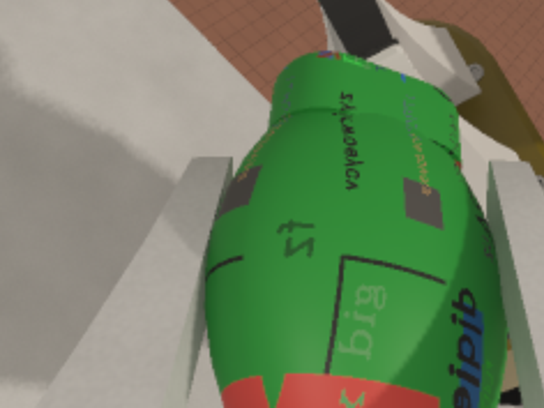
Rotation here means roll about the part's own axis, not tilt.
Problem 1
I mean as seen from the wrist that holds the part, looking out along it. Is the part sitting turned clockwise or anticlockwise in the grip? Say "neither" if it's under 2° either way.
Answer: Clockwise
